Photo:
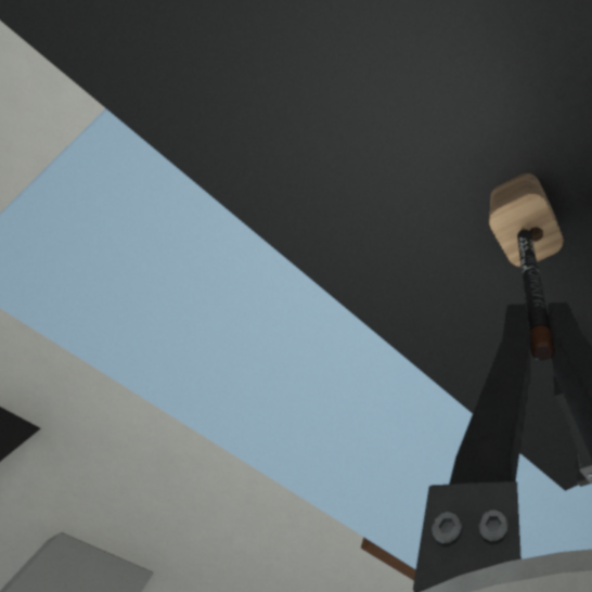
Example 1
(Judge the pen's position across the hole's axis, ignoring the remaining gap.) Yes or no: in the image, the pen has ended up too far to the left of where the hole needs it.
Yes
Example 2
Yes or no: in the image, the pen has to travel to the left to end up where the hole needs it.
No
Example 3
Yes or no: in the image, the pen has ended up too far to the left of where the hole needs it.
Yes
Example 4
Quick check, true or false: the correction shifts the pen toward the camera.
False
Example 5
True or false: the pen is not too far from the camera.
True
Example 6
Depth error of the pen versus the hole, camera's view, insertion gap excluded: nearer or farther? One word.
nearer
